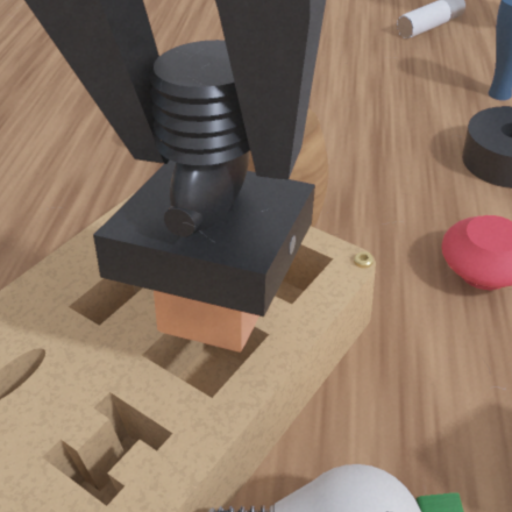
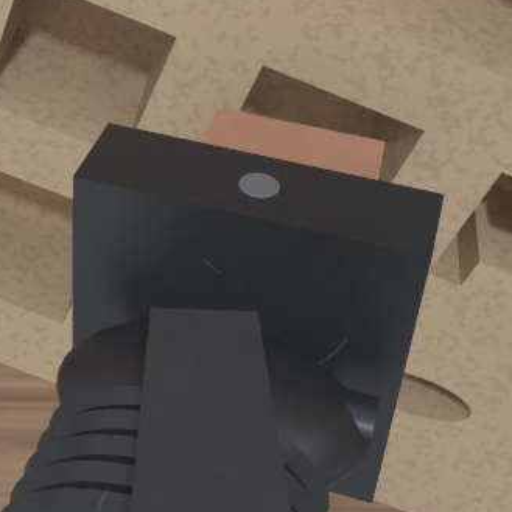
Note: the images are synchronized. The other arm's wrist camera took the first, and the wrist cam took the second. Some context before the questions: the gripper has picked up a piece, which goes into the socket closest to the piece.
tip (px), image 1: (216, 315)
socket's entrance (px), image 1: (206, 344)
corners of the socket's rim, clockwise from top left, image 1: (141, 355), (201, 298), (269, 334), (212, 398)
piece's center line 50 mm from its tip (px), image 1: (212, 162)
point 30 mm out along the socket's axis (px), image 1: (192, 276)
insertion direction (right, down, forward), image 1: [0.01, 0.70, 0.71]
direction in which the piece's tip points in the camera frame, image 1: [-0.08, 0.79, 0.61]
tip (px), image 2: (292, 189)
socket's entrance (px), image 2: (307, 162)
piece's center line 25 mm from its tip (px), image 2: (253, 290)
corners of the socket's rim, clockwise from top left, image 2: (262, 65), (425, 131), (346, 250), (197, 191)
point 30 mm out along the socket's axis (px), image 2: (295, 286)
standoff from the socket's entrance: 12.7 mm
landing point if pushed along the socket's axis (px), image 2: (297, 141)
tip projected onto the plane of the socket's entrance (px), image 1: (221, 342)
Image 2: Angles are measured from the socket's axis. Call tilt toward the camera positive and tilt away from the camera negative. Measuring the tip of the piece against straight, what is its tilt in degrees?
-3°
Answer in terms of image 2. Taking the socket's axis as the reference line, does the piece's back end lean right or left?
left
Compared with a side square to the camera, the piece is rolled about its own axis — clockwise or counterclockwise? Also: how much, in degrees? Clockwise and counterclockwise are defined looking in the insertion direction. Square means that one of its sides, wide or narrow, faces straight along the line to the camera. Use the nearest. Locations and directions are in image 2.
counterclockwise, 10°
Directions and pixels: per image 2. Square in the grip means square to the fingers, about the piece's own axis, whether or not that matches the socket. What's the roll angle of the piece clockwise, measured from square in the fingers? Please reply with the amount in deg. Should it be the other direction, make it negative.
-1
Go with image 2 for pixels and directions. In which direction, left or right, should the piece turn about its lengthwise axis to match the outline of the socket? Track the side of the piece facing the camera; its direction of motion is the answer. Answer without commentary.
right
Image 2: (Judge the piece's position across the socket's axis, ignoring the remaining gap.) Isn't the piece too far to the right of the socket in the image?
No
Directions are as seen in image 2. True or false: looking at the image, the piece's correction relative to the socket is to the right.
True
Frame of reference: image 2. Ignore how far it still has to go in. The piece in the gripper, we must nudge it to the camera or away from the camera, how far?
Away from the camera, 4.0 mm.
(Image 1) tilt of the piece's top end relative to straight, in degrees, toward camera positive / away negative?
-6°
